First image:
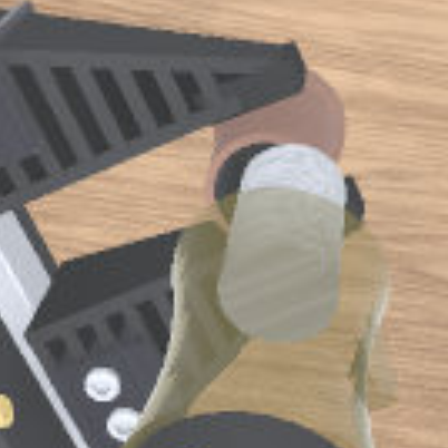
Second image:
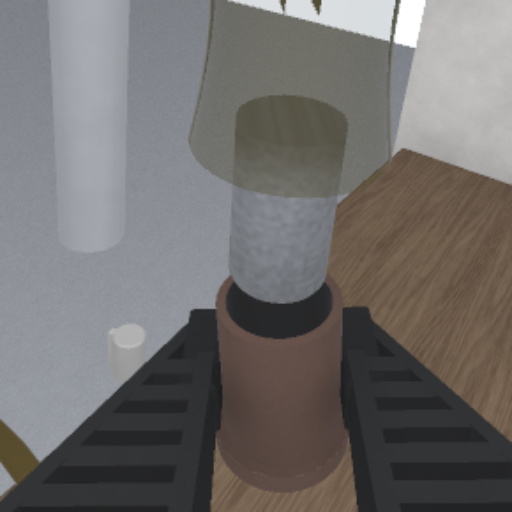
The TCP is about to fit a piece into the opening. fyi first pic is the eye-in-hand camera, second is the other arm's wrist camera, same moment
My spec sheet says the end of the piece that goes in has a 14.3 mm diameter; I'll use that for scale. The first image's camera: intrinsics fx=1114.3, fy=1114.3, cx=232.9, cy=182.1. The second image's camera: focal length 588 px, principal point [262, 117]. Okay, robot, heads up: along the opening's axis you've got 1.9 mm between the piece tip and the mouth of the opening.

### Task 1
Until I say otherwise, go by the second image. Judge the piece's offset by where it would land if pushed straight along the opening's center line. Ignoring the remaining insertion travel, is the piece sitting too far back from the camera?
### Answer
Yes.
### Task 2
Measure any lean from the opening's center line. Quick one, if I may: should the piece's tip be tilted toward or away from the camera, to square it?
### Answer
Toward
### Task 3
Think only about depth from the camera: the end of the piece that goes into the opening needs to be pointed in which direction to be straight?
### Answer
Toward the camera
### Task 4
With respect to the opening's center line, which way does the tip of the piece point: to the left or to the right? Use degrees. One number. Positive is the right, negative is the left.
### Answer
-5
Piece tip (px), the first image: [293, 187]
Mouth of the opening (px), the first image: [267, 192]
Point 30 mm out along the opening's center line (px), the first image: [247, 301]
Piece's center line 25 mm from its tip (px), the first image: [277, 295]
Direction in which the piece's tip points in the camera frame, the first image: [0.12, -0.51, 0.85]
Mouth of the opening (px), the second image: [279, 298]
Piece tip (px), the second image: [277, 269]
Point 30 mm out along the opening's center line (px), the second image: [274, 102]
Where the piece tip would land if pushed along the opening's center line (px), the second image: [277, 279]
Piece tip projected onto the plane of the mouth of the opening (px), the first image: [294, 181]
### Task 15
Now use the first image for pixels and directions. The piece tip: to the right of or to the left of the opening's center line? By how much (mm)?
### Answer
Right, 3.4 mm
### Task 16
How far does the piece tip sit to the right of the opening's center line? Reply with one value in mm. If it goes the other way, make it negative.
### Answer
+3.4
